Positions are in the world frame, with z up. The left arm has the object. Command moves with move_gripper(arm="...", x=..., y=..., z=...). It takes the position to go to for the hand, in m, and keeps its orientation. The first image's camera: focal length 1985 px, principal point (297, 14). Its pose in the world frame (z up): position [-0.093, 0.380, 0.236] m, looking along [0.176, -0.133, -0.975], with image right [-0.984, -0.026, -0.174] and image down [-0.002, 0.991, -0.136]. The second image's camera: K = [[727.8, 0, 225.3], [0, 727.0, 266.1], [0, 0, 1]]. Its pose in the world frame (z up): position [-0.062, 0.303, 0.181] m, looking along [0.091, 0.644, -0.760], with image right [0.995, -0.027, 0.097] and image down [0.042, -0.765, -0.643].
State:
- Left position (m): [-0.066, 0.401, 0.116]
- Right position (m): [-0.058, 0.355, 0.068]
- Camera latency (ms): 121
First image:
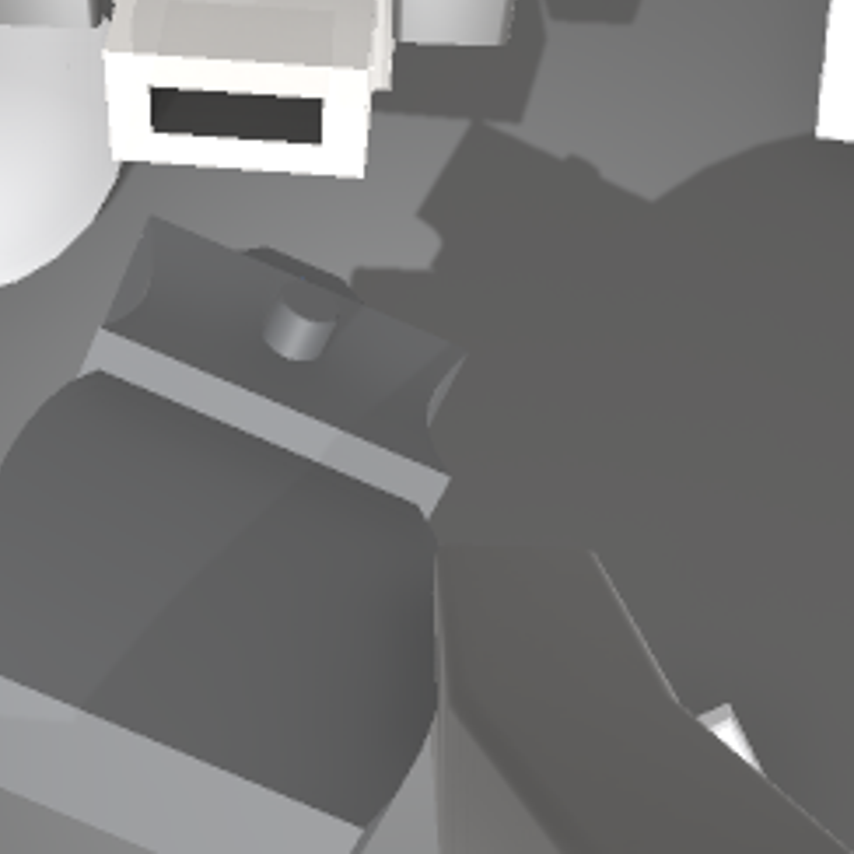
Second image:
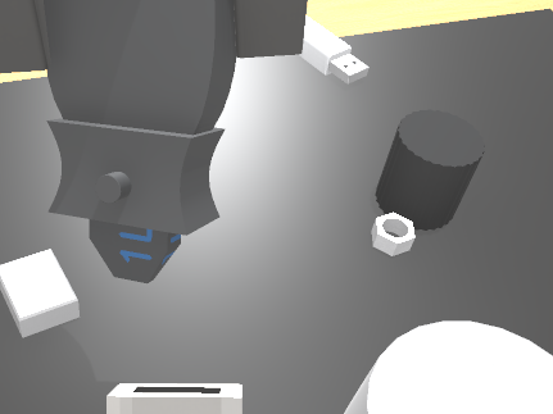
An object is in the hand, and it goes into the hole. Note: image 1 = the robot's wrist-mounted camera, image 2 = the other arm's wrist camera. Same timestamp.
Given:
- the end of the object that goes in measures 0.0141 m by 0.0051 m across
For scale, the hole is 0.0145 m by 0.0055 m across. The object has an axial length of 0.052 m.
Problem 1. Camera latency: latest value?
121 ms
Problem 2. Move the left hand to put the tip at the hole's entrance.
move_gripper(arm="left", x=-0.058, y=0.388, z=0.103)
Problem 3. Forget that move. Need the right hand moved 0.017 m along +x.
move_gripper(arm="right", x=-0.041, y=0.355, z=0.068)
